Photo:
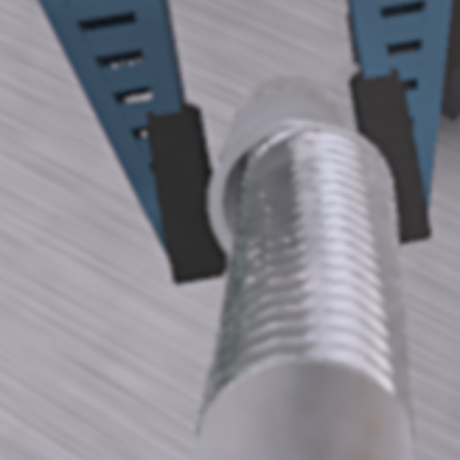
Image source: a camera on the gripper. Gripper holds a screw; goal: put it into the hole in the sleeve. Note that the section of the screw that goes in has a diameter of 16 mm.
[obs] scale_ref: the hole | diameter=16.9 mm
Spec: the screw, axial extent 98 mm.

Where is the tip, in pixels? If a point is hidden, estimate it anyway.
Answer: [318, 190]

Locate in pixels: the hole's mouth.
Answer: [291, 201]

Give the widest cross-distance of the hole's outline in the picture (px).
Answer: 139

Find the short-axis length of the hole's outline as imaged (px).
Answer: 136

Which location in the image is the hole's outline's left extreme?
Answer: [222, 202]

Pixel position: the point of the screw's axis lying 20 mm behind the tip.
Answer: [314, 275]

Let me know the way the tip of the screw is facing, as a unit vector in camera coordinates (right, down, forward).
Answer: [-0.02, -0.38, 0.93]

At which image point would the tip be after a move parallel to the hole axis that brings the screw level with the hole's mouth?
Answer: [312, 163]

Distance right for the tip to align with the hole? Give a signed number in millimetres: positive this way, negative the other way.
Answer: -2.6

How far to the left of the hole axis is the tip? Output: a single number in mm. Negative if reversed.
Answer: -2.6

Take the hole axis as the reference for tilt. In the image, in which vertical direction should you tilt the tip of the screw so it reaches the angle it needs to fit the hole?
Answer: Down

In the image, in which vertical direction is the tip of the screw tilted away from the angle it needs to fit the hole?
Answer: Up

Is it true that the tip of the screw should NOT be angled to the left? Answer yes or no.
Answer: no

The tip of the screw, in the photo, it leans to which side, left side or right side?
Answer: right

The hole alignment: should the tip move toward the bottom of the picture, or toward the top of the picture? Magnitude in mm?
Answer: 4.7 mm down

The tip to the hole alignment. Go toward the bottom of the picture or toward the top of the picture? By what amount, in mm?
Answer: 4.7 mm down
